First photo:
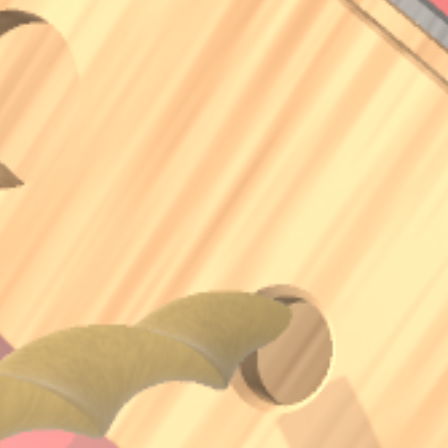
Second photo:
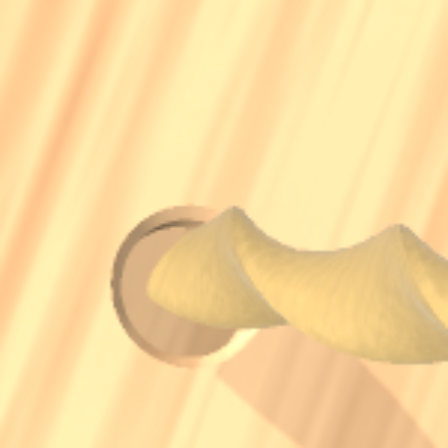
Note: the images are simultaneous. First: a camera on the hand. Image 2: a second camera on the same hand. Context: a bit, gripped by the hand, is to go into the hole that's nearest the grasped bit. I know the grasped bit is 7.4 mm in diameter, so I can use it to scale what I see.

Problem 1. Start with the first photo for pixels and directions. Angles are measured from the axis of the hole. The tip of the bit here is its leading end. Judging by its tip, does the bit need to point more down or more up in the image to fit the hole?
down
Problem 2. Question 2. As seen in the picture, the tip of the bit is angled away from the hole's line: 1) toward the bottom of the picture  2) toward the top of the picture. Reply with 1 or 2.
2
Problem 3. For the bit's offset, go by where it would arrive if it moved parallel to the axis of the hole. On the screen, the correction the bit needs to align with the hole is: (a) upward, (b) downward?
(b) downward
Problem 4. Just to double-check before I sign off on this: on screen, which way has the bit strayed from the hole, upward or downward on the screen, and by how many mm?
Upward, 1 mm
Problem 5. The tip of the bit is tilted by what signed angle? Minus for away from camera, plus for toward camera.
-14°
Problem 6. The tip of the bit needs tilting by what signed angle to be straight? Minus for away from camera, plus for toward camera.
+14°
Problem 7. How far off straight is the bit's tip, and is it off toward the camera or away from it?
14°, away from the camera
